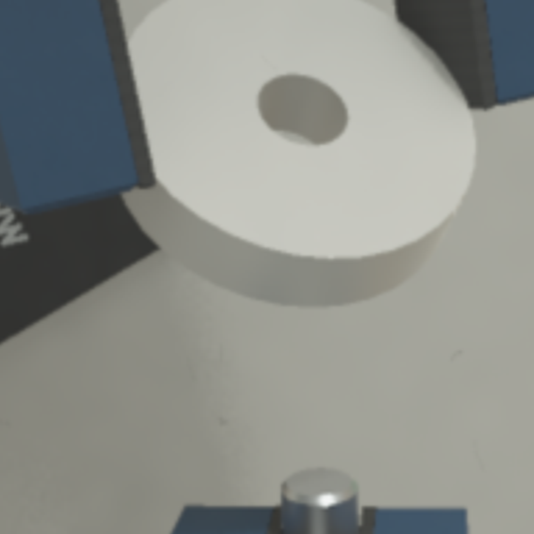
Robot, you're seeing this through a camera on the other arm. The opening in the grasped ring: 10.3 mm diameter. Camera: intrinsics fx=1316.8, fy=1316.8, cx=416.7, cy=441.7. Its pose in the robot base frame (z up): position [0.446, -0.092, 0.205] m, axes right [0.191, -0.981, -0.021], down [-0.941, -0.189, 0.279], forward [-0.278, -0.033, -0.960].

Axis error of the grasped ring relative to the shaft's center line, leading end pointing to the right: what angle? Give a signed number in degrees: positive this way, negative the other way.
-13

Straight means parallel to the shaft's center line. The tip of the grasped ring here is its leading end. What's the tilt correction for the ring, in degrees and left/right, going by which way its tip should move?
13° right

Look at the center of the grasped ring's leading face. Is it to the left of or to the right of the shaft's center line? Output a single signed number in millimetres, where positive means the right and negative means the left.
-3.2

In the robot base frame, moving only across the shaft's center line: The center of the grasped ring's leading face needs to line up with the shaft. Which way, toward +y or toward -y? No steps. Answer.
-y

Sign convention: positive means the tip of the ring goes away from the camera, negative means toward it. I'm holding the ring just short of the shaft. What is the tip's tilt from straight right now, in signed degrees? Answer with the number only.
37

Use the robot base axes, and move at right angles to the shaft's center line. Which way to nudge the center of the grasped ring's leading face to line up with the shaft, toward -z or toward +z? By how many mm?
5.7 mm +z

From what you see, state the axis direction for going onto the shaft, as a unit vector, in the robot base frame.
[-0.98, -0.17, -0.13]

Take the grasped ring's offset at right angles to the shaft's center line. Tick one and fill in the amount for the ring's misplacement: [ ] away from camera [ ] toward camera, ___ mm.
Away from camera, 6.1 mm

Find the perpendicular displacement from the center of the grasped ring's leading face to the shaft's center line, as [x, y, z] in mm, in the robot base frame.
[-0.1, -3.9, 5.7]

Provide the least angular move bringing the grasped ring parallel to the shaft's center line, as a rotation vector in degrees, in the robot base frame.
[-8, 34, 18]
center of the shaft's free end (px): (319, 481)
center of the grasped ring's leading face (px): (285, 165)
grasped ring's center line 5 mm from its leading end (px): (294, 136)
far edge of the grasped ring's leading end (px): (310, 46)
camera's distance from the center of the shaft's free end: 16.3 cm
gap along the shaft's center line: 37.8 mm
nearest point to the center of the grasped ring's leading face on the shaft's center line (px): (314, 176)
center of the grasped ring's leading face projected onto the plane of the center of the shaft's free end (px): (293, 461)
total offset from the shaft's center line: 6.9 mm
